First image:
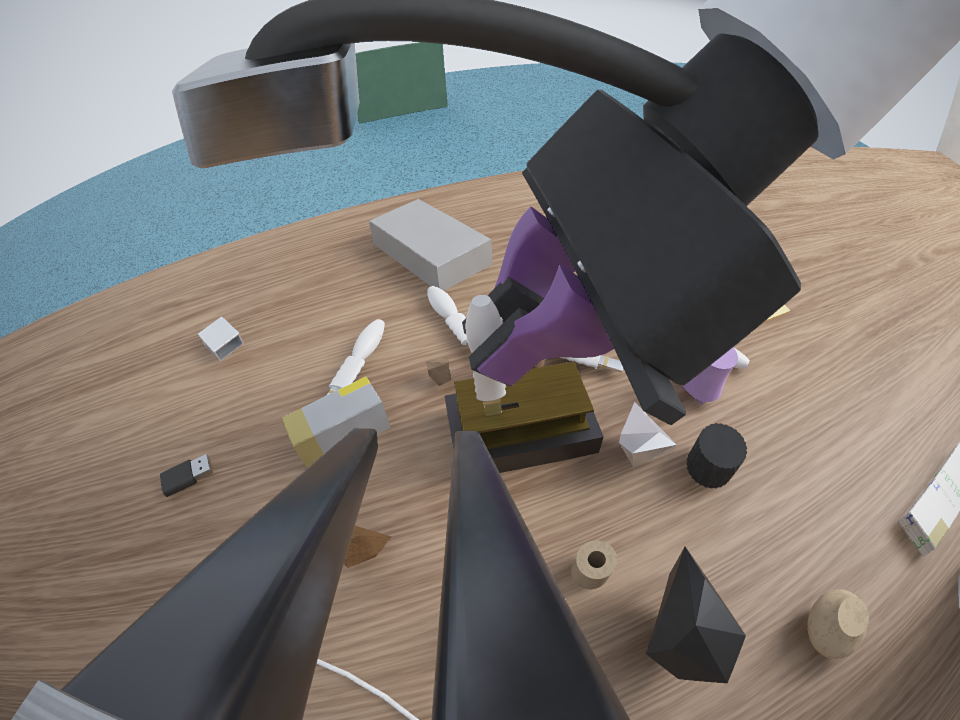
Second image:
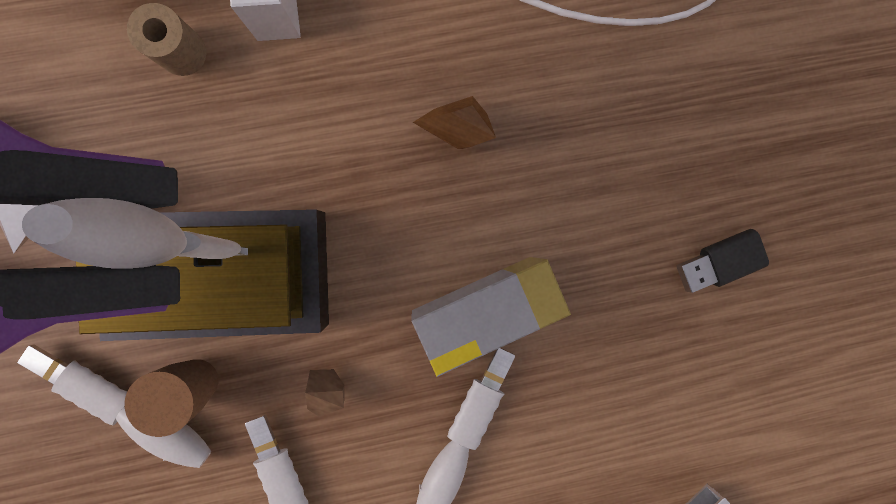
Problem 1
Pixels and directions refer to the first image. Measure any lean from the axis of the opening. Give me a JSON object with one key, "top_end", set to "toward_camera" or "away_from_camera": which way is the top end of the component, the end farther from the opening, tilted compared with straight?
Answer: {"top_end": "toward_camera"}
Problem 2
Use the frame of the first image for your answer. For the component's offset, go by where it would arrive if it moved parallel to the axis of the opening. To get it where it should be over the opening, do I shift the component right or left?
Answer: right
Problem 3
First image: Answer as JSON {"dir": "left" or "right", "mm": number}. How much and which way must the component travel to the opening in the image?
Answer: {"dir": "right", "mm": 8.1}
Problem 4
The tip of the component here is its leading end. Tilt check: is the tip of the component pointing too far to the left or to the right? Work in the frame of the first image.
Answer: right
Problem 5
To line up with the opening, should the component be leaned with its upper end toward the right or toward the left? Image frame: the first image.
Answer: Its upper end should be leaned toward the right.
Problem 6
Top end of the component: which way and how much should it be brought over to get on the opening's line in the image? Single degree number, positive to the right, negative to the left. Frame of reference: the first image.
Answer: 2°
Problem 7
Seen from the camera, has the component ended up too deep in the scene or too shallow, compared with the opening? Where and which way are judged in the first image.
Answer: Too shallow
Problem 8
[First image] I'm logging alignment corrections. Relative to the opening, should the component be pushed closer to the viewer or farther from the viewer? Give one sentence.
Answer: It should be pushed farther from the viewer.
